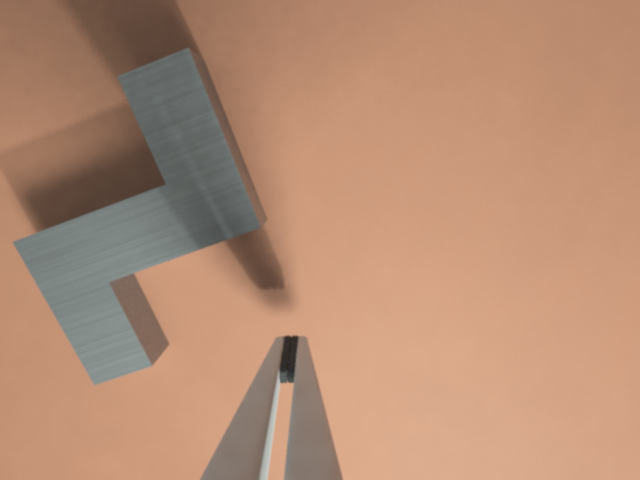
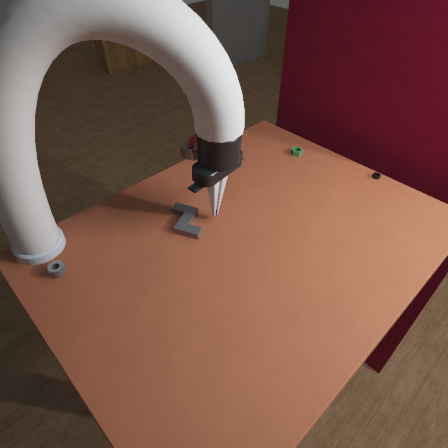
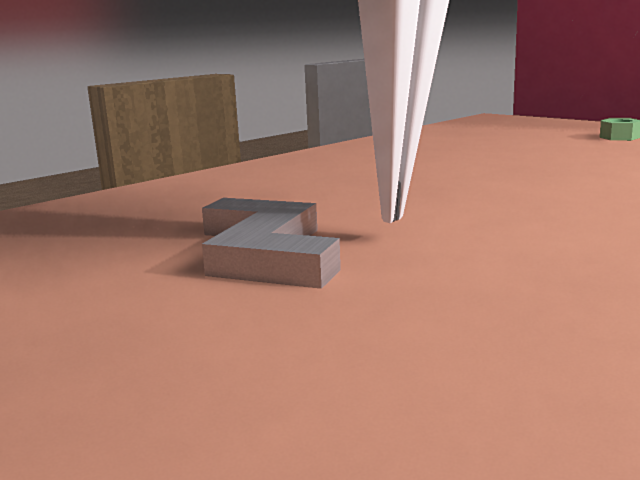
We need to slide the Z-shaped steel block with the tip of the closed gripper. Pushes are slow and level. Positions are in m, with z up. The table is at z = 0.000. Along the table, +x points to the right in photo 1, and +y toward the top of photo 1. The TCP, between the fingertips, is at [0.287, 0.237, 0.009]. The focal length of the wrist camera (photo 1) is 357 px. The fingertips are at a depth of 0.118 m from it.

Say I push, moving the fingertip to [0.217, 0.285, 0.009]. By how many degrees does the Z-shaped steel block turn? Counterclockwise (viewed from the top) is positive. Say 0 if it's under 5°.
-26
